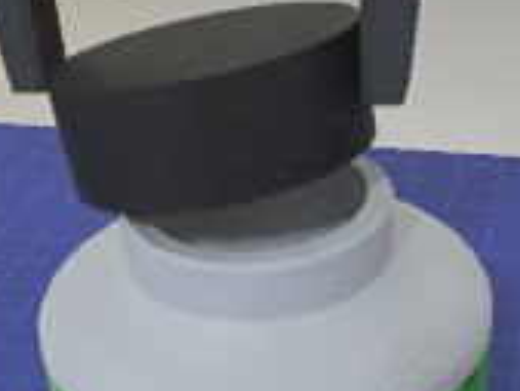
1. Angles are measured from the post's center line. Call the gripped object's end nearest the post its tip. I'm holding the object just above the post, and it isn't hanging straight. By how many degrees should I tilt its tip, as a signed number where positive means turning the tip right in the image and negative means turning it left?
-7°
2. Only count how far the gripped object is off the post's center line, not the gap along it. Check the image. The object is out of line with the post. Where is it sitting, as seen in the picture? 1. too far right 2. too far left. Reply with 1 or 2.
2
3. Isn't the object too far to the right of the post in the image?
No
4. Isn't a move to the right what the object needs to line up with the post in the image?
Yes
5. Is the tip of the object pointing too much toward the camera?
Yes
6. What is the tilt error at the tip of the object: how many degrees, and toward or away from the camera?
10° toward the camera
